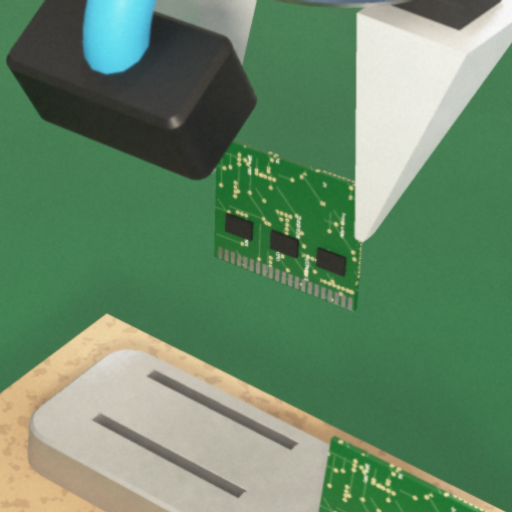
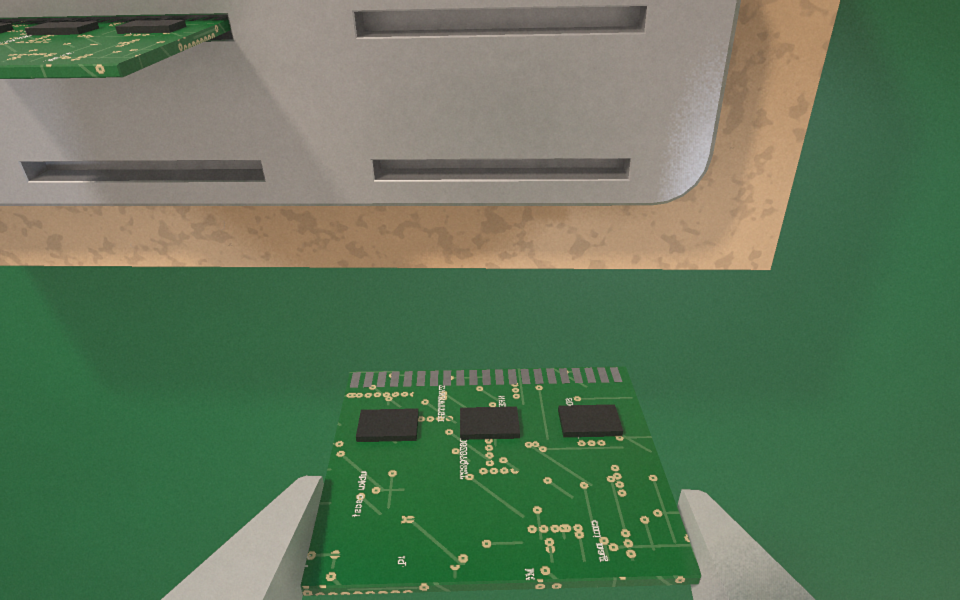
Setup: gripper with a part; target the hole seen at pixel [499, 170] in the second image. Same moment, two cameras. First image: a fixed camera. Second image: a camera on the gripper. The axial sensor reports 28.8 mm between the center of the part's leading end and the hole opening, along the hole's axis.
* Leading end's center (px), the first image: (283, 283)
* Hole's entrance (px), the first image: (221, 408)
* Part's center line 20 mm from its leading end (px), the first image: (287, 216)
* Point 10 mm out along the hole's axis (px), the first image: (224, 378)
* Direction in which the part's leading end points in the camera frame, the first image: [0.04, 0.84, 0.54]
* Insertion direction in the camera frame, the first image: [-0.03, 0.81, 0.59]
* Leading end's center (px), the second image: (488, 372)
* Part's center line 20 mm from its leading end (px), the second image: (495, 469)
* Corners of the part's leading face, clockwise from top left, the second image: (351, 370), (623, 365), (622, 373), (352, 378)
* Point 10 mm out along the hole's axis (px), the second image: (498, 192)
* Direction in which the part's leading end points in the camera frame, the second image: [-0.03, -0.54, 0.84]
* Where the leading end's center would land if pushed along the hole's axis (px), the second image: (495, 278)
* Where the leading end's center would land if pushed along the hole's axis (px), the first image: (271, 370)
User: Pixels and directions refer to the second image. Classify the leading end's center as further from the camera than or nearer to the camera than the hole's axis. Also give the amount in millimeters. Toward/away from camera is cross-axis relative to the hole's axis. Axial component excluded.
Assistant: 22 mm further
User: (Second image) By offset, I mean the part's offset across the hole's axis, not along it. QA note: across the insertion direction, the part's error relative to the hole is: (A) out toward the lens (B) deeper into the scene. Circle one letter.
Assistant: B
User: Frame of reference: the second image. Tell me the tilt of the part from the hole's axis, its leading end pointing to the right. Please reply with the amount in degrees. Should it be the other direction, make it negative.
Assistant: -5.0
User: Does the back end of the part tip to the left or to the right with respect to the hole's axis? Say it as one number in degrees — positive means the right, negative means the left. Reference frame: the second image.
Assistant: 5.0
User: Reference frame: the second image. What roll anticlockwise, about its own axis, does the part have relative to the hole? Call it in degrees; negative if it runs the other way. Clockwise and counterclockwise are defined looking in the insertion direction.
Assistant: -1.5
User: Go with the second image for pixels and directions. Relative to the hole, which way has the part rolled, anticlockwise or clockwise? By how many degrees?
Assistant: 1.5 degrees clockwise
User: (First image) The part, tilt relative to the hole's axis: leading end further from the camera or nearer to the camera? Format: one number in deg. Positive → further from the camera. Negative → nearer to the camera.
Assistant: -2.3
